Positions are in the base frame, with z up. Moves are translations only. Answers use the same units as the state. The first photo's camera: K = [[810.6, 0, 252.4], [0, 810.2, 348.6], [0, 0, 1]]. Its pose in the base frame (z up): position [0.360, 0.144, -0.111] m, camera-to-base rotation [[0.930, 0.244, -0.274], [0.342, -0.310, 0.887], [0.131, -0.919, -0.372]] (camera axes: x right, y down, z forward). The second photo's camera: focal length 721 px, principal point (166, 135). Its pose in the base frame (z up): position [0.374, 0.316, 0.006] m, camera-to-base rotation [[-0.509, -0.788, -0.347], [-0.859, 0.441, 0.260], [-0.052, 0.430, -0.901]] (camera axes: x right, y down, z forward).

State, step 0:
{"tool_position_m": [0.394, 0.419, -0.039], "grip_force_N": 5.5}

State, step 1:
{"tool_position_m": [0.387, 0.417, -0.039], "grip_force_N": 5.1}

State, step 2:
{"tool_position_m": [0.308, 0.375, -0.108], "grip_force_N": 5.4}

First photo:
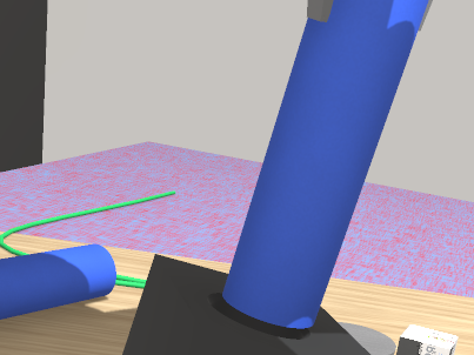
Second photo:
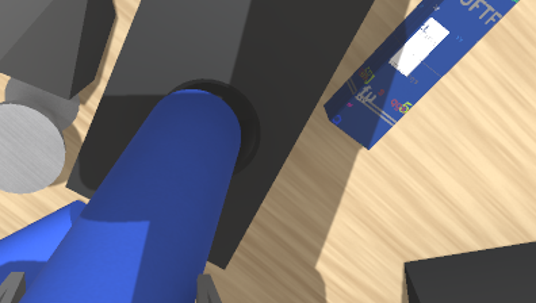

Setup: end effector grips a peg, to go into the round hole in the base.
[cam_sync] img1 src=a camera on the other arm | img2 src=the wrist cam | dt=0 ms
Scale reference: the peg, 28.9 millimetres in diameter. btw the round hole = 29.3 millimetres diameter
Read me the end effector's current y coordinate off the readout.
0.375
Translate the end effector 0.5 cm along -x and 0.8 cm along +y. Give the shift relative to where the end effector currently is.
[-0.005, 0.008, 0.000]
